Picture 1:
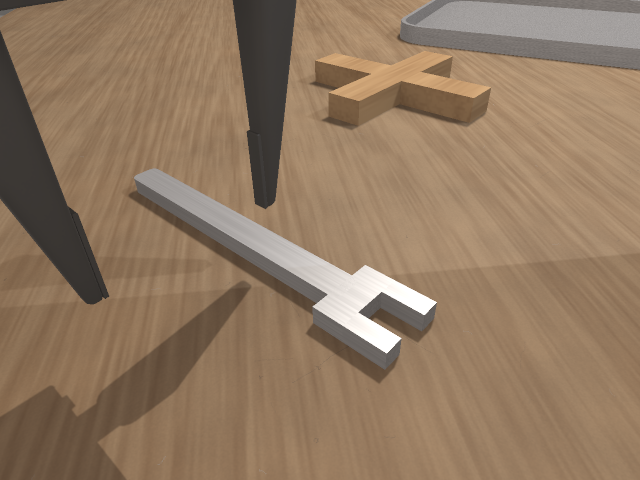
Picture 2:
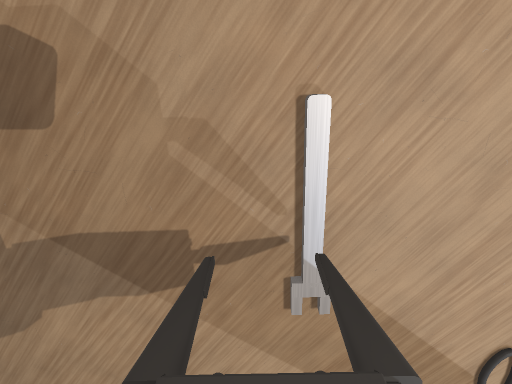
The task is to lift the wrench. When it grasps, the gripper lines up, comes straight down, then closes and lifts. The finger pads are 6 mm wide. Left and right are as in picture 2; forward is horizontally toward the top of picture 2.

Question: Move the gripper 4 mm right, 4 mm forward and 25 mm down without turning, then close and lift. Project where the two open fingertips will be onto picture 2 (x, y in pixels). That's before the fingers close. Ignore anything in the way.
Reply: (225, 235) and (314, 232)

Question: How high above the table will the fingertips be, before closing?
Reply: 4 mm

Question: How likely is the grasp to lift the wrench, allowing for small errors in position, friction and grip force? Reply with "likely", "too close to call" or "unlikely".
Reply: unlikely
